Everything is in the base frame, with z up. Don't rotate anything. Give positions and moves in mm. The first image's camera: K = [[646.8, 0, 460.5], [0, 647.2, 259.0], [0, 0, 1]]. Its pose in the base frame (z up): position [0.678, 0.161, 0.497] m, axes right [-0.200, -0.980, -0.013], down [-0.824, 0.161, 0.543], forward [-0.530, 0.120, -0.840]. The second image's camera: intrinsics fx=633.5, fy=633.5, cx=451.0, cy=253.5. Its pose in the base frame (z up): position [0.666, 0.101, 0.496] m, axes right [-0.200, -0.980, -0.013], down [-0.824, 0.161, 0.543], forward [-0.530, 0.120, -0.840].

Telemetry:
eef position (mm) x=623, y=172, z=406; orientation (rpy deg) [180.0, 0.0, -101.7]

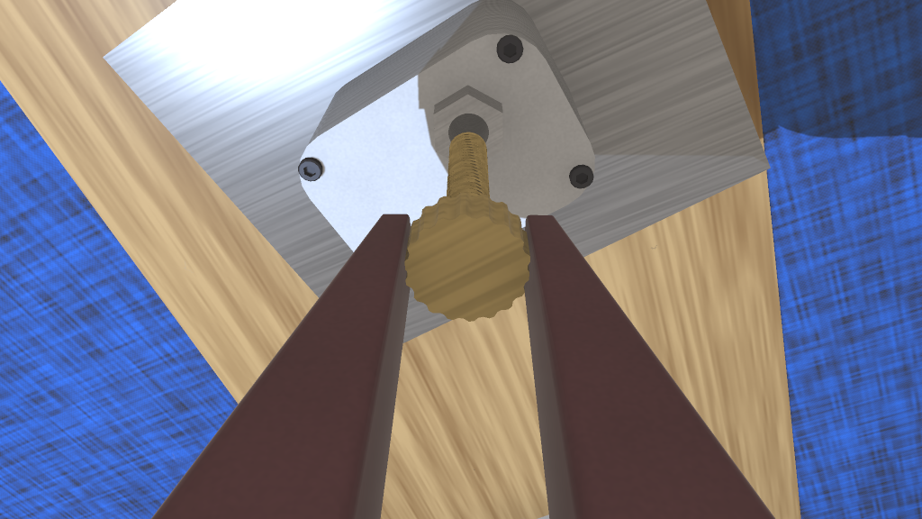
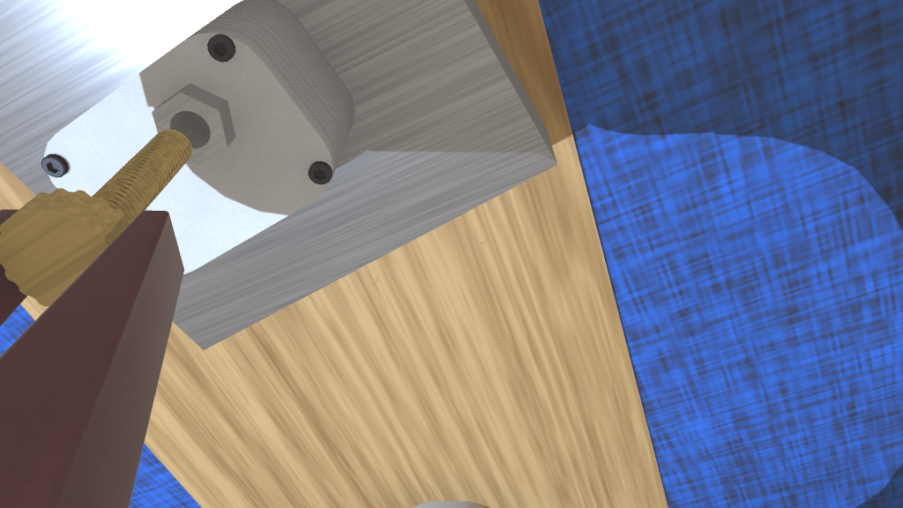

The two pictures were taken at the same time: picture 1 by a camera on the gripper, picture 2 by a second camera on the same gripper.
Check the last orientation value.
[180.0, 0.0, -101.7]
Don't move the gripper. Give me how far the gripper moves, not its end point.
x=0, y=0, z=0
